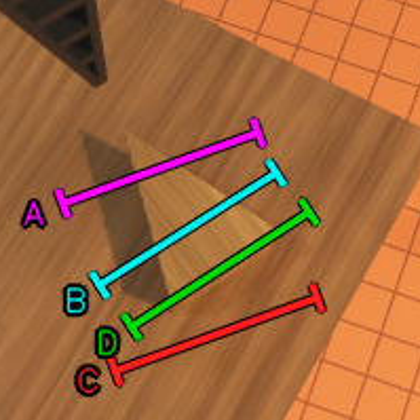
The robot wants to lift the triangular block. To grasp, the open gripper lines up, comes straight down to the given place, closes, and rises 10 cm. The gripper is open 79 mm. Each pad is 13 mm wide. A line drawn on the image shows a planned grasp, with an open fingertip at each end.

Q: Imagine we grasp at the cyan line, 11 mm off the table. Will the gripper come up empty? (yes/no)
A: no
